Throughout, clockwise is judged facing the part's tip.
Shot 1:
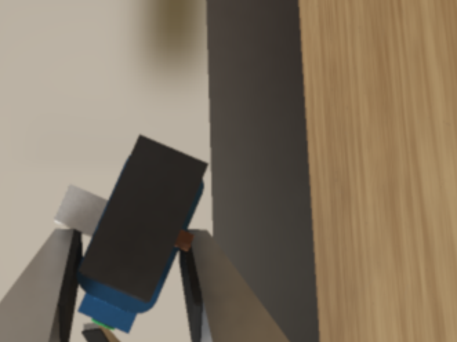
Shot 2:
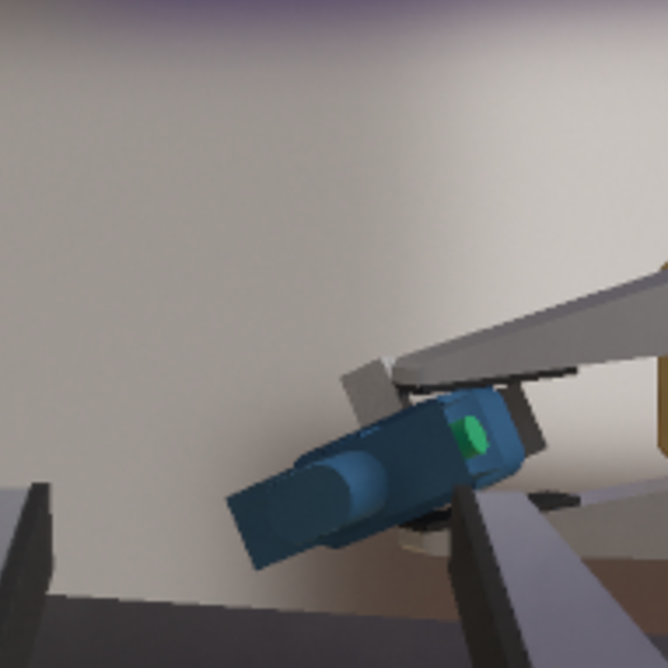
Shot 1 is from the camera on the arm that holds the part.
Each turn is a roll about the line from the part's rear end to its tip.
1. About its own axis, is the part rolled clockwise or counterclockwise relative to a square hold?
counterclockwise
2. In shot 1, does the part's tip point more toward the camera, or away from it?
away
